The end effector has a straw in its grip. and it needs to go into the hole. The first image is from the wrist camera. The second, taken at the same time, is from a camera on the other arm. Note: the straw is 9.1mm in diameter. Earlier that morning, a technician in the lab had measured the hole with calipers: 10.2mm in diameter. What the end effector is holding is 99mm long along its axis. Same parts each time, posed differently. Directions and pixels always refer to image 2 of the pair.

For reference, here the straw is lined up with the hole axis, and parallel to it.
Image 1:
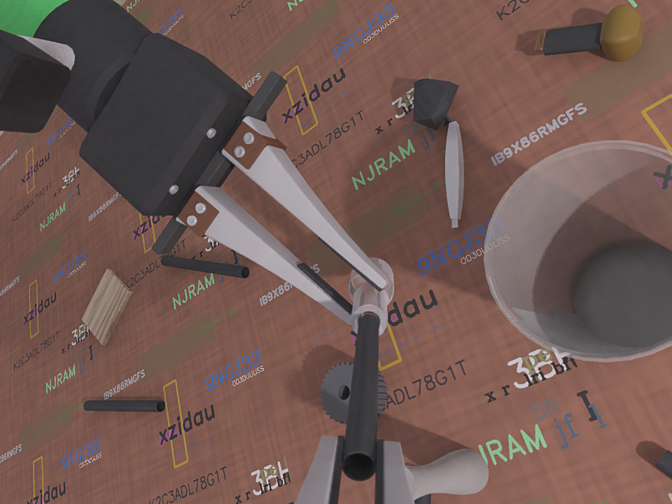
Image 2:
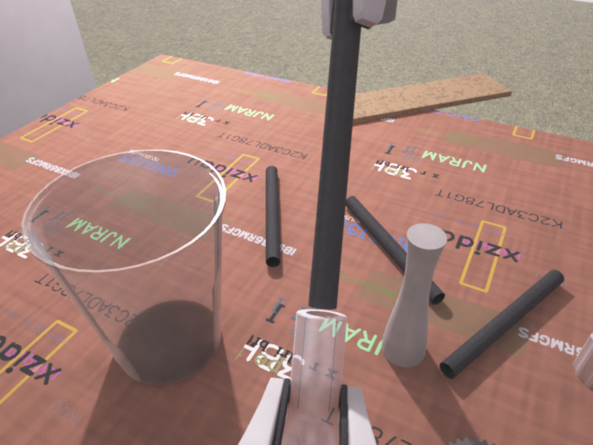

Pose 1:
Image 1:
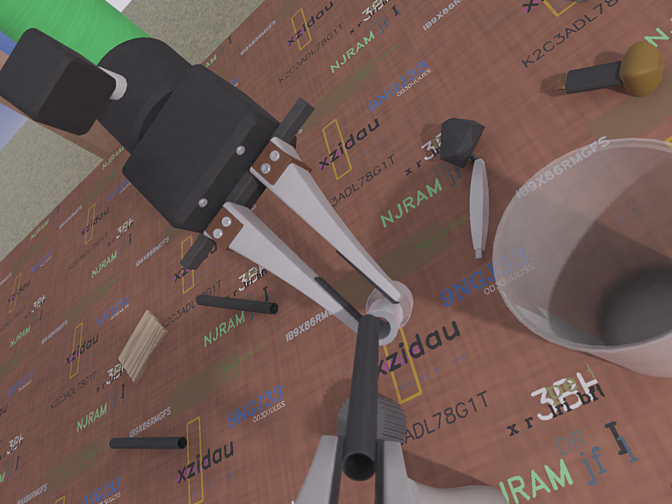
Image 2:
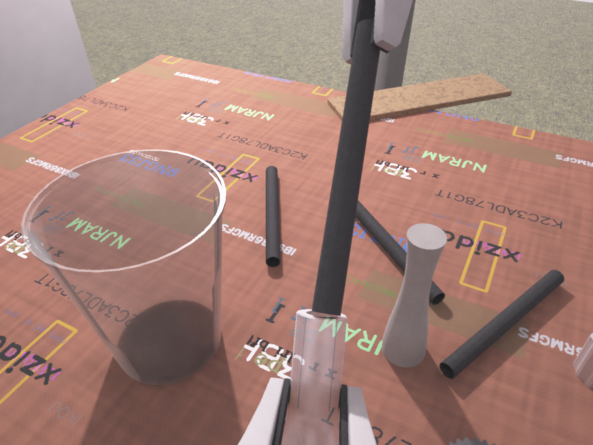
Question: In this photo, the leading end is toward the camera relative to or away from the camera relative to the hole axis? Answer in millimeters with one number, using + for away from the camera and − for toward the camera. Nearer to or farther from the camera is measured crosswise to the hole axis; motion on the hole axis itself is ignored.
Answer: -4.6

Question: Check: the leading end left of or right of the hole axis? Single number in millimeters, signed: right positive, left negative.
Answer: 1.3

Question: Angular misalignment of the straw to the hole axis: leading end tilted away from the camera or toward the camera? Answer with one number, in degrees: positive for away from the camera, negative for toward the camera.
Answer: -10.3
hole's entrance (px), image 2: (321, 313)

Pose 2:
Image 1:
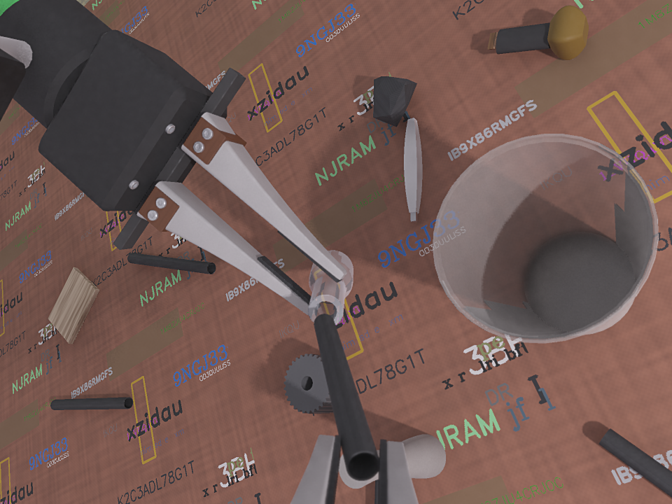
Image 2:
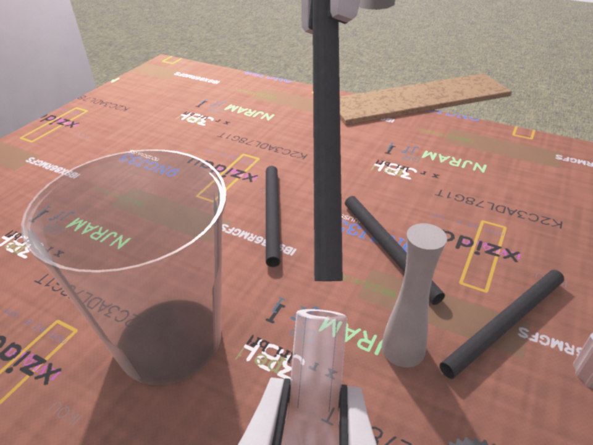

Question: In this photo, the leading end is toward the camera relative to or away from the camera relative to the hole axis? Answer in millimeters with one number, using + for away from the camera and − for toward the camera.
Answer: 0.8

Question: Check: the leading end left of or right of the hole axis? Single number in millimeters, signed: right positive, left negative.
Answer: 1.2

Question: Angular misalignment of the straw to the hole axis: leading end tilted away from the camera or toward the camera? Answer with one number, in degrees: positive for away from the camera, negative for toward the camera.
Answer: -7.7
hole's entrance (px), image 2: (321, 313)
